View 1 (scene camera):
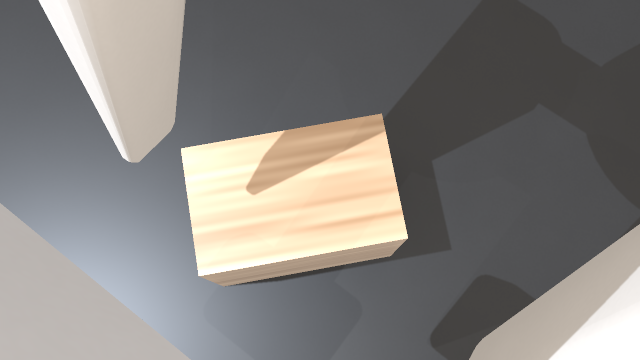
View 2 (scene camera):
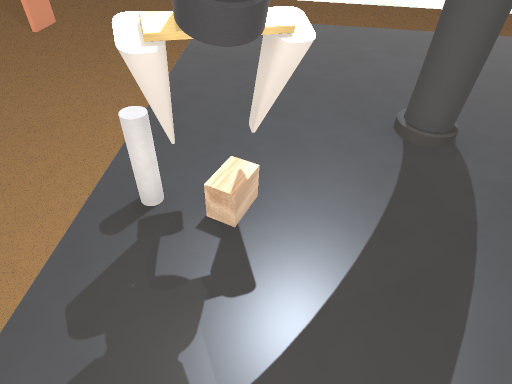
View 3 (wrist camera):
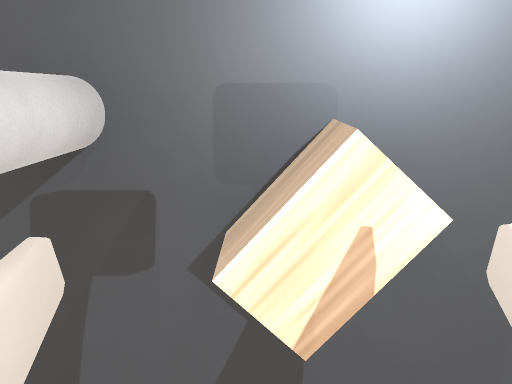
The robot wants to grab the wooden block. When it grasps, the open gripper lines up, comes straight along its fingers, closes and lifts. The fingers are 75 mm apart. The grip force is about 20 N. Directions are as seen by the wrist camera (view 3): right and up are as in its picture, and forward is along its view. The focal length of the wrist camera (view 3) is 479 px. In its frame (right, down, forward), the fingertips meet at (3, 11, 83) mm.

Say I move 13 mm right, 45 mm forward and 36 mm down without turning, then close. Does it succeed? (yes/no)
no

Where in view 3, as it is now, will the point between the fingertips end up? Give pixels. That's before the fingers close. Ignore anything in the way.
(314, 370)

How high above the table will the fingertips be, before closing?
52 mm

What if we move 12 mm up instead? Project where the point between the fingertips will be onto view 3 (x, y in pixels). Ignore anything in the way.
(269, 185)

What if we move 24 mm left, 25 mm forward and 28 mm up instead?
(162, 116)

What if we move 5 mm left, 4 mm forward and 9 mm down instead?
(243, 303)
